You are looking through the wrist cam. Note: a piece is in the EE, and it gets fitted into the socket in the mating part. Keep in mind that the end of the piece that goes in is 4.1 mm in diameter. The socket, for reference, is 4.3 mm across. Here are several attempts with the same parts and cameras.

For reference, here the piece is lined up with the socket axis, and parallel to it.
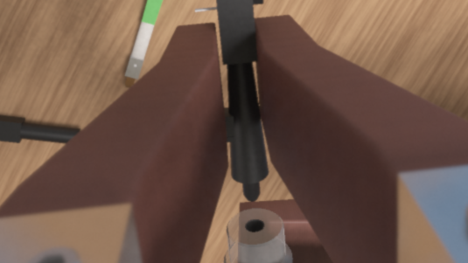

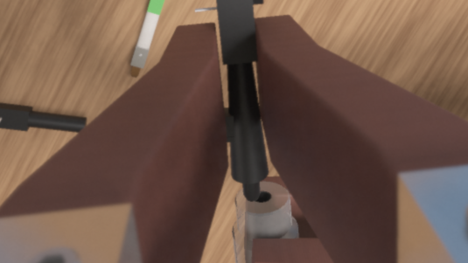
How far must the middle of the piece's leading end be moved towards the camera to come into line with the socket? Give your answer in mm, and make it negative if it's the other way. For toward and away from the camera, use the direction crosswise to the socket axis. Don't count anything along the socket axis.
-6.2

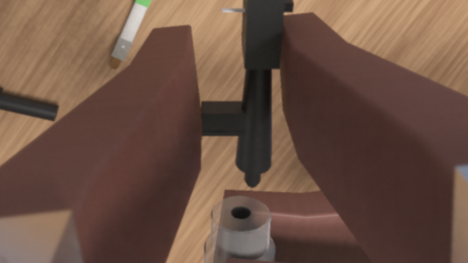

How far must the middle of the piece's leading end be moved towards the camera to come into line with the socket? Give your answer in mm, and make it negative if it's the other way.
+8.3
